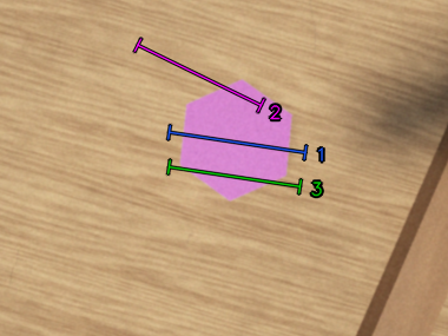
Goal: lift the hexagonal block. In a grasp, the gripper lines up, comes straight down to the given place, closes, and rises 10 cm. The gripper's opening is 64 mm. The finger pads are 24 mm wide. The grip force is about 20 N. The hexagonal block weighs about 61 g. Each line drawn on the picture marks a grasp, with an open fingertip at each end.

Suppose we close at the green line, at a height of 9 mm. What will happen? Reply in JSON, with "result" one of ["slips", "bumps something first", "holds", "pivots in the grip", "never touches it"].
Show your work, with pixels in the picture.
Open fingertips: (169, 167) and (299, 186)
Way in: clear.
The fingers overlap it by 29 mm from their tips.
Width at the pads: 44 mm
Once gripped, the pads press on it head-on.
Weight: about 61 g
Center of mass: (236, 143), 15 mm horizontally from the middle of where it's gripped
The pads can hold that.
Answer: {"result": "holds"}
